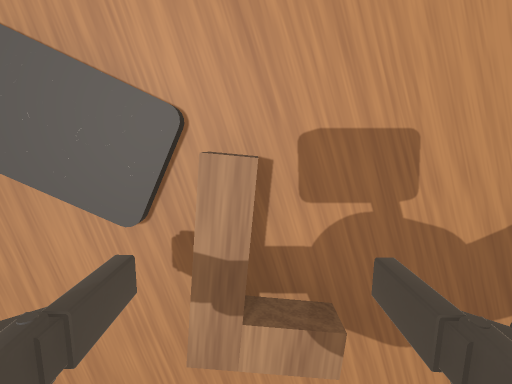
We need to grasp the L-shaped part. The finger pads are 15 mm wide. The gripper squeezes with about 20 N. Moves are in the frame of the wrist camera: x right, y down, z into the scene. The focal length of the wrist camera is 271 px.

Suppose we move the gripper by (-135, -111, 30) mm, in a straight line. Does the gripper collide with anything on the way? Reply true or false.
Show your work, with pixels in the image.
Path of the gripper's tip: (254, 275) to (4, 54)
Height above the table: 49 mm to 2 mm
After 76 mm, a finger hits the L-shaped part at (243, 187).
Answer: true

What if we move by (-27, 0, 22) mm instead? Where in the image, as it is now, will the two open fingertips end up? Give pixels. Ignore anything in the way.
(102, 261) and (301, 263)
